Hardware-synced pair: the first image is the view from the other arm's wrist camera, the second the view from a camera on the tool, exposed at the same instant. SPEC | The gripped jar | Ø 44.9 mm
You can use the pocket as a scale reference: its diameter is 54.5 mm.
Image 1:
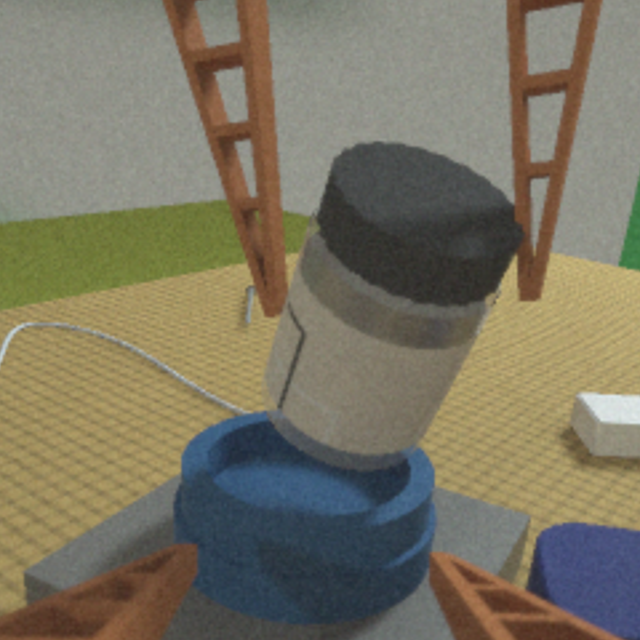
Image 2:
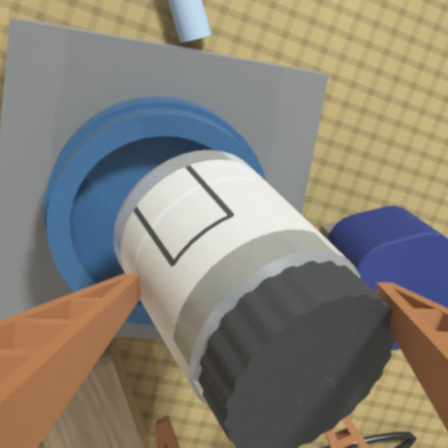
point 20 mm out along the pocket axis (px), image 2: (169, 247)
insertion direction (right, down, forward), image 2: [-0.26, -0.25, 0.93]
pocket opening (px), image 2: (164, 224)
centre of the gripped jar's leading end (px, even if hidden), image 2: (189, 218)
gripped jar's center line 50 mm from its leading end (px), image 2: (280, 332)
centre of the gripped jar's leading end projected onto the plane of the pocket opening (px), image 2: (184, 204)
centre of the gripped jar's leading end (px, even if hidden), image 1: (342, 408)
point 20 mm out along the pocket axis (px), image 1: (314, 392)
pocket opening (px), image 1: (309, 461)
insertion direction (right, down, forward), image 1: [-0.08, 0.91, 0.42]
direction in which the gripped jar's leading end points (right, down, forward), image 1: [-0.29, 0.67, 0.68]
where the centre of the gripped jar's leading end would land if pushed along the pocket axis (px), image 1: (338, 456)
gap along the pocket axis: 14 mm
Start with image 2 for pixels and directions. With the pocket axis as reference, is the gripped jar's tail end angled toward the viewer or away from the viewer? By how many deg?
away, 19°
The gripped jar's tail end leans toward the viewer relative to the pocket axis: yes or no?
no
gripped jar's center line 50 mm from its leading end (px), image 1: (406, 253)
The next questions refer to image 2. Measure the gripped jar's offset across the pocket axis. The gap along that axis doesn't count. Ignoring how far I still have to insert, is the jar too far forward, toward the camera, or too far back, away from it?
It's too far forward.
